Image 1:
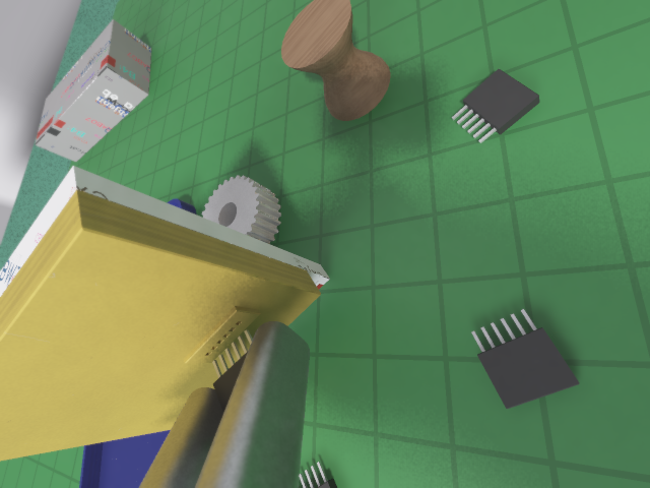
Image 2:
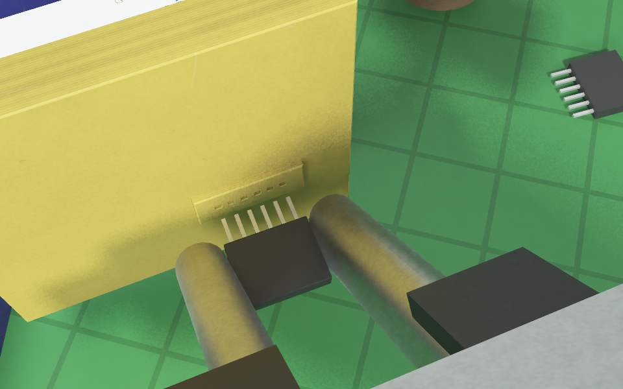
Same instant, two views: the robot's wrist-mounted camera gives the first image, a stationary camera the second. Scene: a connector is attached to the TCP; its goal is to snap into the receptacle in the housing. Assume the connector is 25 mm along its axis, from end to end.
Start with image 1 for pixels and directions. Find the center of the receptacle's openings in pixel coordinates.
(223, 338)
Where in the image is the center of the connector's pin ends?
(230, 346)
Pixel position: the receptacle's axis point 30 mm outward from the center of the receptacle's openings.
(254, 420)
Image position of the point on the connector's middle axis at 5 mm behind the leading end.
(235, 358)
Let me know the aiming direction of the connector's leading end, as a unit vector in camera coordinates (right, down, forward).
[-0.51, -0.69, 0.51]
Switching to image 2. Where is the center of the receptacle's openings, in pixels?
(251, 195)
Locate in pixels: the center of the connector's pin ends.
(255, 208)
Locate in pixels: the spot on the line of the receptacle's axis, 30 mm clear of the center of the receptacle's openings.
(293, 298)
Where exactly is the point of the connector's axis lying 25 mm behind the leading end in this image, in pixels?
(290, 295)
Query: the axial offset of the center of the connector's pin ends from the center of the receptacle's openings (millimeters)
3 mm
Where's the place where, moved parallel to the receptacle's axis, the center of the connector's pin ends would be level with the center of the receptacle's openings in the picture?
(251, 199)
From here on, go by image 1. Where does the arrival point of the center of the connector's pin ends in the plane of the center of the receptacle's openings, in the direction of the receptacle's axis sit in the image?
(227, 339)
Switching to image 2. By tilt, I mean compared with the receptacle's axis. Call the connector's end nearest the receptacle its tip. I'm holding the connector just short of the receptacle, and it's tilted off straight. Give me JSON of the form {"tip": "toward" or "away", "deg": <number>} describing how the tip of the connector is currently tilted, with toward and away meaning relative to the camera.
{"tip": "toward", "deg": 3}
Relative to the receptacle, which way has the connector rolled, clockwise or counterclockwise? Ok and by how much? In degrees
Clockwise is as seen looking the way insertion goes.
Clockwise, 1 deg
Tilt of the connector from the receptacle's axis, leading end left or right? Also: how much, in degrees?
Right, 1 deg
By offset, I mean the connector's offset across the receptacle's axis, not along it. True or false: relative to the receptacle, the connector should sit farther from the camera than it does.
False
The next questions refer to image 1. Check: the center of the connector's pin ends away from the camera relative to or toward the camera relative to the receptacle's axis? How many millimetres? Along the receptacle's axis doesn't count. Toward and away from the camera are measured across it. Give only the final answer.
Away, 1 mm
